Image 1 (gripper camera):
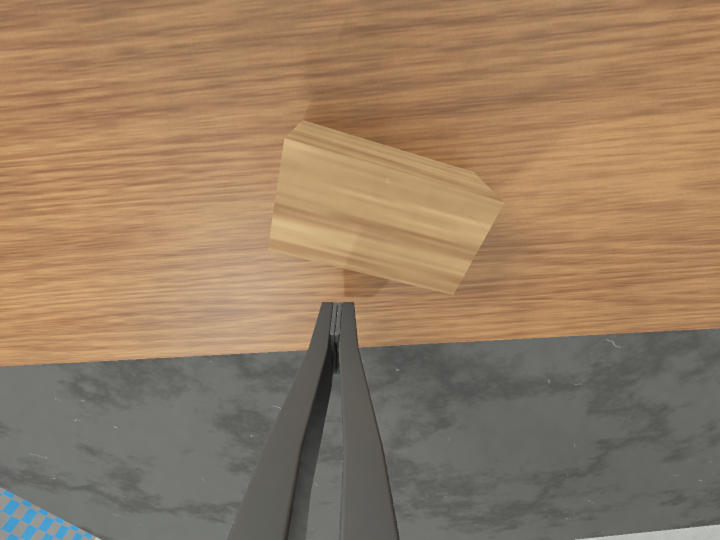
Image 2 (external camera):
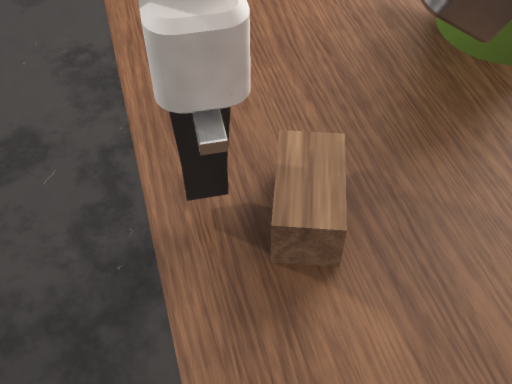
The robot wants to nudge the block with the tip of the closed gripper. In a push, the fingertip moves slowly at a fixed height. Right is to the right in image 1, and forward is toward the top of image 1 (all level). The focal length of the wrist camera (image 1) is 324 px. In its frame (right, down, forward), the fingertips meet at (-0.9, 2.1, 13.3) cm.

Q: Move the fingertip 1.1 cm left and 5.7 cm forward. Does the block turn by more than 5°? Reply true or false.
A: true

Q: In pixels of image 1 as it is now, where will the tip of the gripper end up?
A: (298, 185)

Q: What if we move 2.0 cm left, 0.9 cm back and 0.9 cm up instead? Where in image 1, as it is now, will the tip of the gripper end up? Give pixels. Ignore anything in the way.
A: (288, 354)

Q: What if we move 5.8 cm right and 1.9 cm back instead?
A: (471, 354)

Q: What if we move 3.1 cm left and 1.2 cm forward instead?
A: (258, 298)

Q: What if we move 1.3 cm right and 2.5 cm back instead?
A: (370, 363)

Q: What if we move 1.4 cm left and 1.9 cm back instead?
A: (308, 354)
